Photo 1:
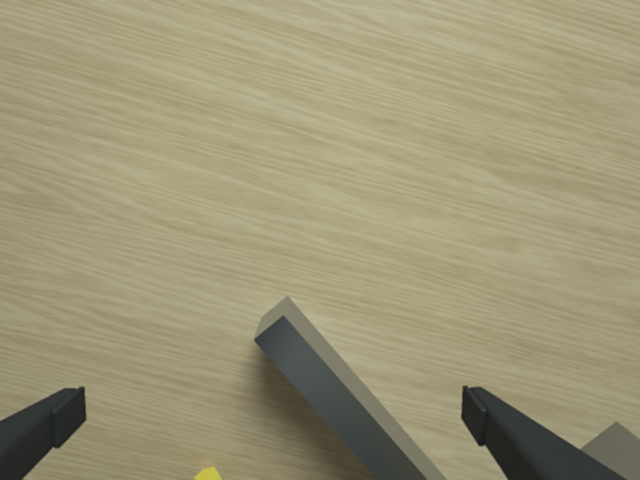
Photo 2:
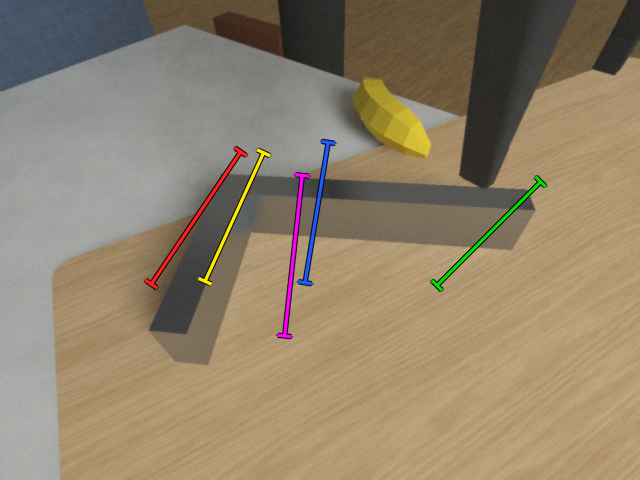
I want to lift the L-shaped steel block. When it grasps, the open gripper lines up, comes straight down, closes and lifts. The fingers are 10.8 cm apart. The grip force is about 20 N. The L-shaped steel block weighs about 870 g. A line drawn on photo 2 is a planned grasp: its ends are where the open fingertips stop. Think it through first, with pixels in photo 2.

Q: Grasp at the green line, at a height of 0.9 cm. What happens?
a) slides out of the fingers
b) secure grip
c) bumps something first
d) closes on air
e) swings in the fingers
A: Open fingertips: [436, 285] and [540, 181]
Way in: clear.
The fingers overlap it by 2.2 cm from their tips.
Width at the pads: 2.5 cm
Once gripped, the pads press on it about 20° from head-on.
Weight: about 870 g
Center of mass: [318, 229], 9.6 cm horizontally from the middle of where it's gripped
That's more twist than the pads can resist.
Answer: e
